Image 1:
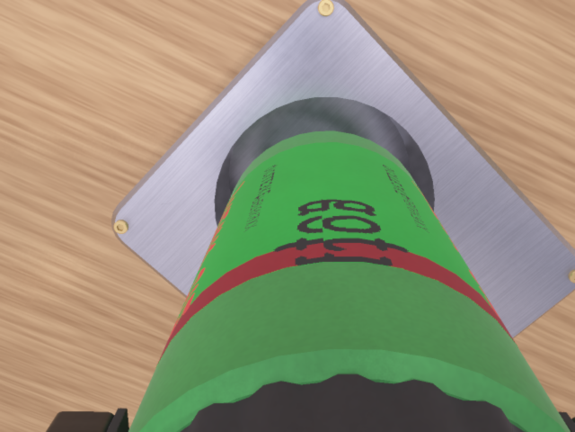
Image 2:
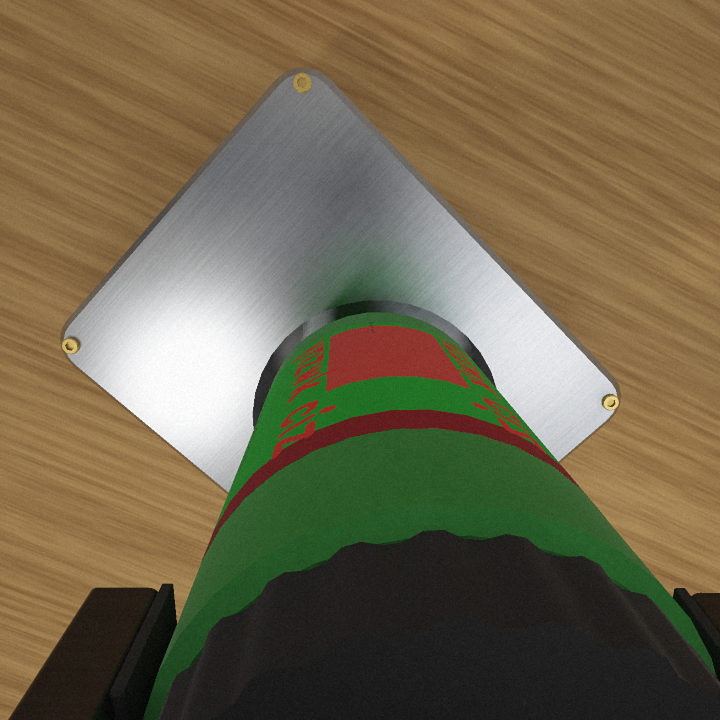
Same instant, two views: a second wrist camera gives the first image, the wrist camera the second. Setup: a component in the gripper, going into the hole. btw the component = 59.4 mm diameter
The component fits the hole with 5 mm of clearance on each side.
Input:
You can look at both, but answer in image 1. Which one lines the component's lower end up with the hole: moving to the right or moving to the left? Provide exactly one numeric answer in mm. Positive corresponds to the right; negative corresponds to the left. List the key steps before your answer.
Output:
Leading end at [324, 226], hole at [324, 208]
Gap along the axis ≈ 6.9 mm
Pushed straight in, it lands at [323, 218]
Its miss has a component of 2.1 px to the left
Scale that way ≈ 3.17 px/mm
Offset = 2.1 / 3.17 = 0.7 mm
Answer: 0.7
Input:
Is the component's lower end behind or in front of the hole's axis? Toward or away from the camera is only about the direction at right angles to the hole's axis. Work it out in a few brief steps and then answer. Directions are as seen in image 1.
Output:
Image 1: leading end at [324, 226], hole at [324, 208]
Image 2: leading end at [377, 420], hole at [376, 422]
Let g be the gap along the axis, d the offset away from image 1's camera, and s the offset to the right in image 1
s ≈ -0.7 mm
In image 1 it looks 5.2 mm out along the axis: 0.3 g + 0.95 d + 0.01 s = 5.2
In image 2 it looks -0.5 mm out along the axis: 0.38 g - 0.92 d + 0.09 s = -0.5
Solving: g = 6.9 mm, d = 3.3 mm
Answer: behind
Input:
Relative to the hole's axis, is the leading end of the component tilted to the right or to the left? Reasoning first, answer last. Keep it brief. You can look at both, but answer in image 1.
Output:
Leading end at [324, 226]
50 mm back along its center line: [330, 310]
If it were straight, that would be at [336, 301]
The difference has a component of 7.6 px to the left
At about 4.6 px/mm, that's 7.6 / 4.6 = 1.7 mm
Its rear end leans asin(1.7 / 50) = 2° that way, so its leading end points to the right
Answer: right
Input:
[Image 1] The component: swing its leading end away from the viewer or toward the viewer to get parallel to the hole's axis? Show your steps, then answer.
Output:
Leading end at [324, 226]
50 mm back along its center line: [330, 310]
If it were straight, that would be at [336, 301]
The difference has a component of 8.2 px away from the viewer
At about 4.14 px/mm, that's 8.2 / 4.14 = 2.0 mm
Its rear end leans asin(2.0 / 50) = 2° that way, so its leading end points toward the viewer
Answer: away
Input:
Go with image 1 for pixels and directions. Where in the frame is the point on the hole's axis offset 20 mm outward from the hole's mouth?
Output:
[327, 230]
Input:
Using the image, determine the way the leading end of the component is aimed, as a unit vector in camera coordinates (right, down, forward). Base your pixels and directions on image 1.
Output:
[0.04, -0.35, 0.94]
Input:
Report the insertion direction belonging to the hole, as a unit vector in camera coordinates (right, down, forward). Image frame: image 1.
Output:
[0.01, -0.31, 0.95]
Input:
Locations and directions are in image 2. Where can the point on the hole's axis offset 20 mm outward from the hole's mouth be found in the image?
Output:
[378, 452]
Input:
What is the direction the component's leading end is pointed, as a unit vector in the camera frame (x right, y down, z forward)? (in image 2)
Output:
[-0.03, -0.24, 0.97]
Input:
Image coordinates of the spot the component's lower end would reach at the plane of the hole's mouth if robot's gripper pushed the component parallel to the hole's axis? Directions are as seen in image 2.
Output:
[376, 410]
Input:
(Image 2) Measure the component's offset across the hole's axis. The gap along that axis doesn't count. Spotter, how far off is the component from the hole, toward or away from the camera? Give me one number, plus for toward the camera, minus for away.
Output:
+3.3 mm
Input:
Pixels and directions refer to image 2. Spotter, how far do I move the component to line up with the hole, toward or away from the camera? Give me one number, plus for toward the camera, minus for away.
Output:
-3.3 mm
